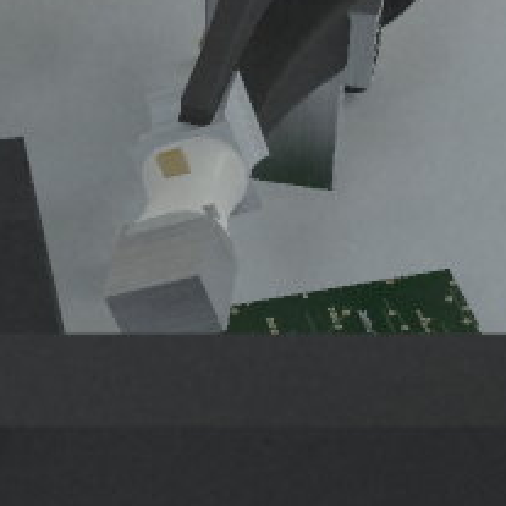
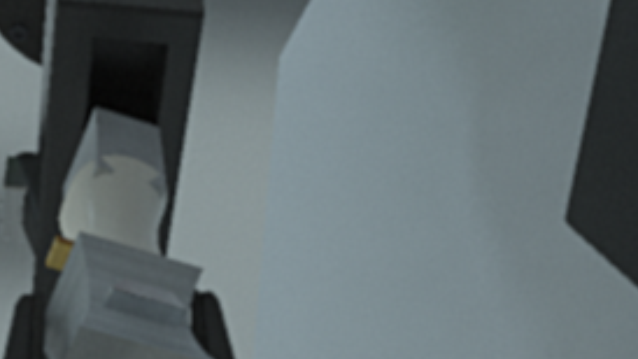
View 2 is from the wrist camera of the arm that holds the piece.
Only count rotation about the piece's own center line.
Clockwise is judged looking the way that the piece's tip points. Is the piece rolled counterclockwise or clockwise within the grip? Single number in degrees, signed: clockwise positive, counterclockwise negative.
21
